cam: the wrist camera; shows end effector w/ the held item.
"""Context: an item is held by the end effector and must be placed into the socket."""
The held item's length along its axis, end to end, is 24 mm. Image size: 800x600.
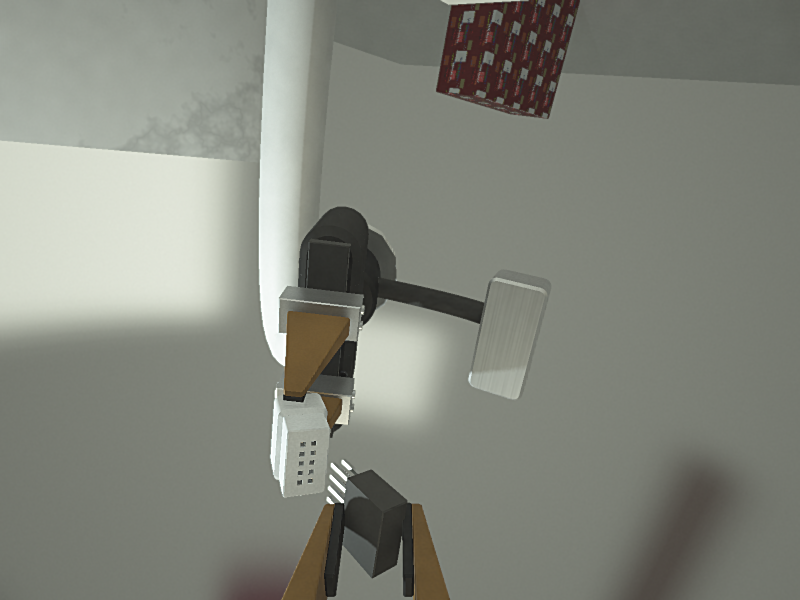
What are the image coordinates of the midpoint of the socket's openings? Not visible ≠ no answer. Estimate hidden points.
(306, 463)

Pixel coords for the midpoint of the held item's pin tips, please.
(335, 484)

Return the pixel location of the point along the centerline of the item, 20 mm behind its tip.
(379, 528)

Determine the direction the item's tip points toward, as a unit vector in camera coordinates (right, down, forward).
[-0.65, -0.25, 0.72]

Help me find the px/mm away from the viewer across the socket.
2.6

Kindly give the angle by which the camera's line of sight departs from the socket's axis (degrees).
36°

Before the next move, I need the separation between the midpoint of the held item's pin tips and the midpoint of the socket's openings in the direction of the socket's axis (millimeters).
22.4 mm

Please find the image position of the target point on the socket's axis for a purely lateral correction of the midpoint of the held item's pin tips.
(321, 509)

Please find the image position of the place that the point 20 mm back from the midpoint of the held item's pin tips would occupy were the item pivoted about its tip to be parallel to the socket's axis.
(355, 537)

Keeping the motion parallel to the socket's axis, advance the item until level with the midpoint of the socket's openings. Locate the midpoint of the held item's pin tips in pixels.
(319, 441)

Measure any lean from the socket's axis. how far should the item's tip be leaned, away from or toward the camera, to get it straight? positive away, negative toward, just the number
+7°

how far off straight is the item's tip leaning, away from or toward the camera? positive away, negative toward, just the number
-7°

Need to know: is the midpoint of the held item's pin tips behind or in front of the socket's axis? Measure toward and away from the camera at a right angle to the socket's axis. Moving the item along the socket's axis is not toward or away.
In front

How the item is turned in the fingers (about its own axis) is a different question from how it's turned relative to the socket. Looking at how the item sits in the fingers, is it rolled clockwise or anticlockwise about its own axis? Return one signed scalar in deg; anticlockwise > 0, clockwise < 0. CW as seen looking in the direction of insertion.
-10

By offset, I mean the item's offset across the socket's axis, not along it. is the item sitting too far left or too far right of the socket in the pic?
too far right

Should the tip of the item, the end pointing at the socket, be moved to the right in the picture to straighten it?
Yes

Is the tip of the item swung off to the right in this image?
No.

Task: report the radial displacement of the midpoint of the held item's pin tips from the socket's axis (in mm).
8.3 mm
